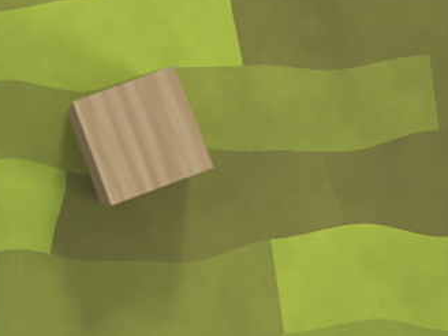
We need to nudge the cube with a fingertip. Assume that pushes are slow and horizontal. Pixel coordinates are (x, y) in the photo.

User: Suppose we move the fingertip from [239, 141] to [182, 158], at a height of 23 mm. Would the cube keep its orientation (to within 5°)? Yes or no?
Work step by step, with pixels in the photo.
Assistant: In the photo, it goes mostly left.
The center of mass is at [134, 137].
The push's line passes below the center of mass.
Pushing left, below the center of mass, turns it clockwise.
Answer: No
